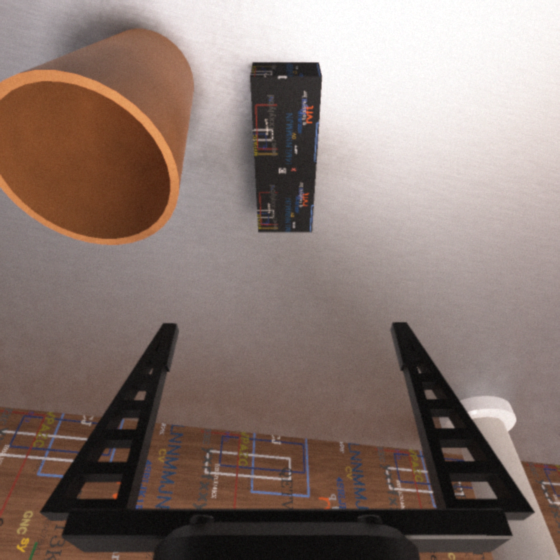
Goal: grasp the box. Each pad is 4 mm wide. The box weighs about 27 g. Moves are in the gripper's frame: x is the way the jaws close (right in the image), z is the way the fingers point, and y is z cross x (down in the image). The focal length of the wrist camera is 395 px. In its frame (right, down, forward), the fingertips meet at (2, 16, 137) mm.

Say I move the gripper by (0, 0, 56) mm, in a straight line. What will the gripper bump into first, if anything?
Nothing
